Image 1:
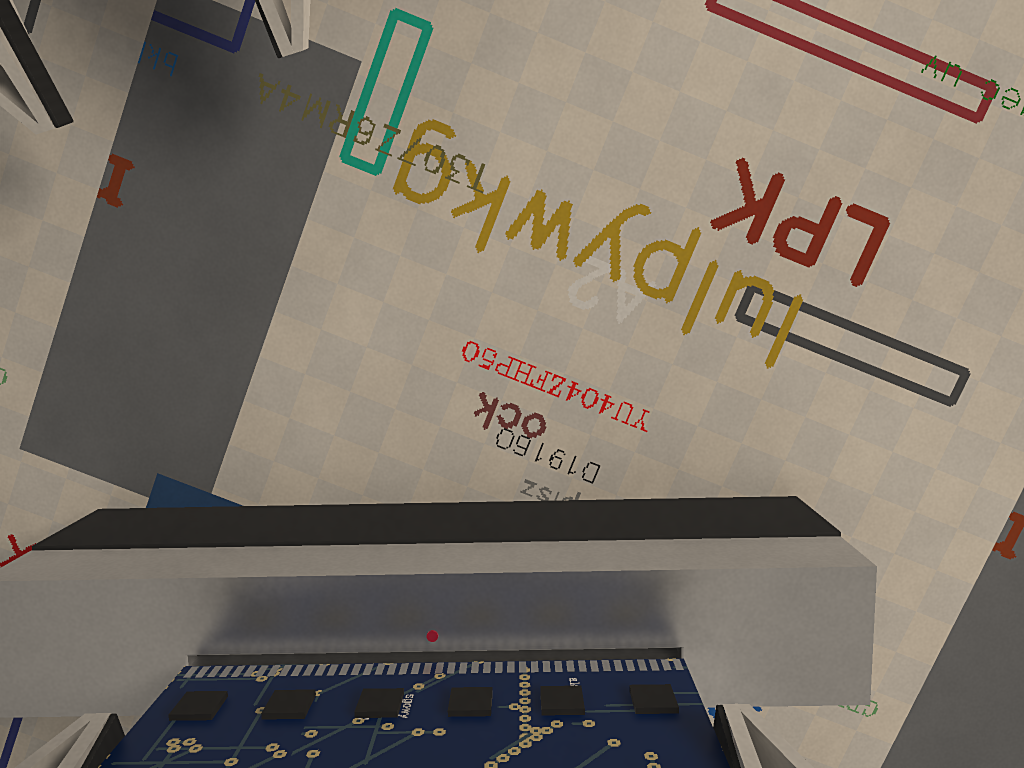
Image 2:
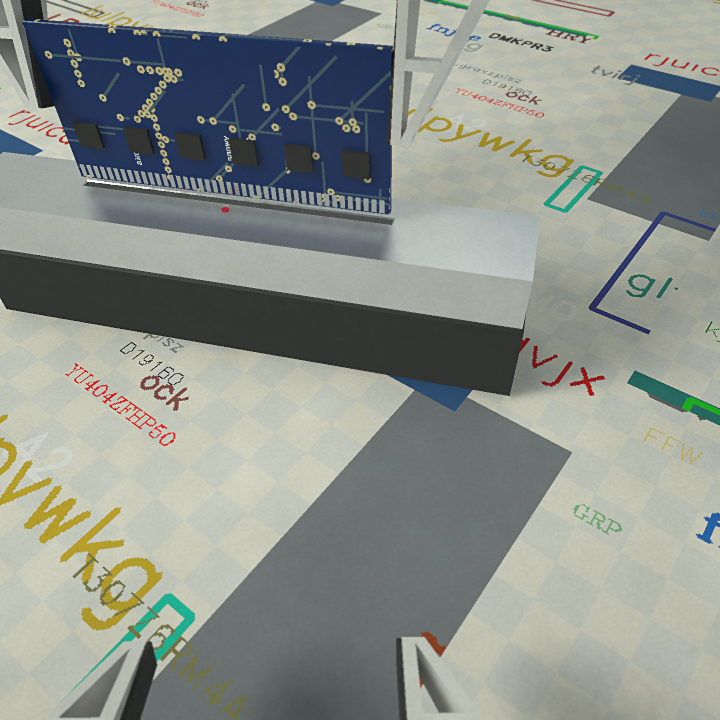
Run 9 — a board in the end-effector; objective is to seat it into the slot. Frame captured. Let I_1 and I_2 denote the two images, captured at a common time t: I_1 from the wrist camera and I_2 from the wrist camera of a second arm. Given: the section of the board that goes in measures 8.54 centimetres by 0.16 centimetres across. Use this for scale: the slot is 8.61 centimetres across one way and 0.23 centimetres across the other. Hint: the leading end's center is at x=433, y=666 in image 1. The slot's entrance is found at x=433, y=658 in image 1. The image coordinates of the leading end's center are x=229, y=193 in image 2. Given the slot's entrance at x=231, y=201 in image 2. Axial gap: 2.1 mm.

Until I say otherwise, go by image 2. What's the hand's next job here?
It's lined up and straight, so slide it straight in.
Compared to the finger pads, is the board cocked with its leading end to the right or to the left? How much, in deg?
0 degrees
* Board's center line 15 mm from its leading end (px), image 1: x=422, y=716
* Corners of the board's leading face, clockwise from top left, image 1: x=196, y=665, x=671, y=658, x=671, y=666, x=197, y=674
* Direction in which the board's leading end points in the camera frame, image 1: [0.01, -0.14, 0.99]
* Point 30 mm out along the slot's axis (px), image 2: x=208, y=88
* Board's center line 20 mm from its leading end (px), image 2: x=214, y=120
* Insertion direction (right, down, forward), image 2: [0.03, 0.68, 0.74]
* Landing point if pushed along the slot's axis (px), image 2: x=231, y=200
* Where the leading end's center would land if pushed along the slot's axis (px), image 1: x=434, y=659
